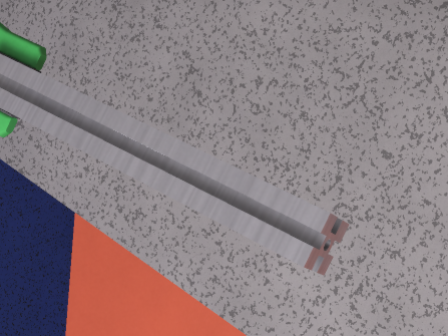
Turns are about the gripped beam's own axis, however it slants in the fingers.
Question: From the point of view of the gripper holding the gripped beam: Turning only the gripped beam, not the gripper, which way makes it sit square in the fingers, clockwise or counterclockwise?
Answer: clockwise
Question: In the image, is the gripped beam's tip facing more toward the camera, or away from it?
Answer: toward
